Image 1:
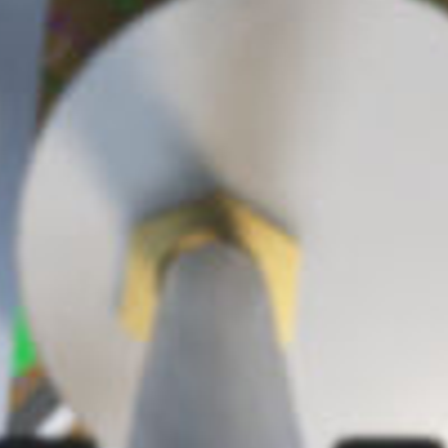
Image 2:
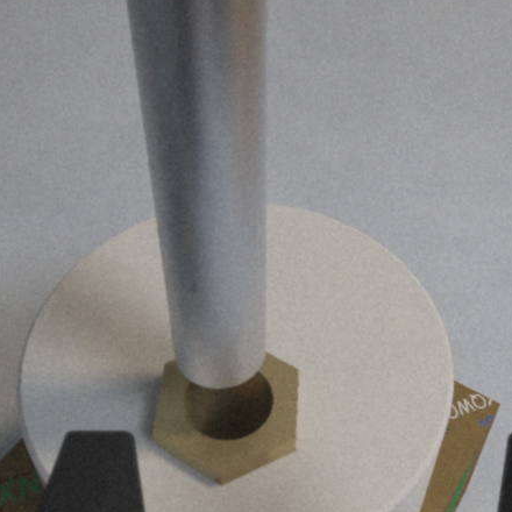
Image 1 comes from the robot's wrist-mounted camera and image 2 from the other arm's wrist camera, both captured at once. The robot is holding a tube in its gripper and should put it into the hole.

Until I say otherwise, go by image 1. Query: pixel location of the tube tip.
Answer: (215, 296)

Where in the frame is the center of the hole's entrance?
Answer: (210, 287)

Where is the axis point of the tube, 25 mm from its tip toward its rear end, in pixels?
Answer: (215, 339)

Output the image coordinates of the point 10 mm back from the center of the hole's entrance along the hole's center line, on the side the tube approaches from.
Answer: (210, 301)

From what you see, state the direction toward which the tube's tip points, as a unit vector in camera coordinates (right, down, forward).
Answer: [0.00, -0.07, 1.00]

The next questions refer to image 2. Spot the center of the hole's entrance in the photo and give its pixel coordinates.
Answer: (228, 399)

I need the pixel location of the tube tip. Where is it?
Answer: (220, 349)

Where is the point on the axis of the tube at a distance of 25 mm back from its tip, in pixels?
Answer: (213, 243)

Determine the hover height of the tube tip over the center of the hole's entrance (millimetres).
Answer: 13.2

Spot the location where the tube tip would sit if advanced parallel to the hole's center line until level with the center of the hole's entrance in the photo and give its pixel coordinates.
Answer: (223, 394)

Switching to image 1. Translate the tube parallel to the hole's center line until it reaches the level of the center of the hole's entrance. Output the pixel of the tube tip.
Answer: (215, 278)

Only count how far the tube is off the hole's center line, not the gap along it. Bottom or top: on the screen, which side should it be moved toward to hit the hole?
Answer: bottom

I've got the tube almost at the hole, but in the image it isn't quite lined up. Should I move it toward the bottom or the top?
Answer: bottom

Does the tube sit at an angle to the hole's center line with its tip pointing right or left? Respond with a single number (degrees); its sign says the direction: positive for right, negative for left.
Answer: 0

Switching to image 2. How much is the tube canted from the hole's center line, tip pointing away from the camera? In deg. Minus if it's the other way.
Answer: 0
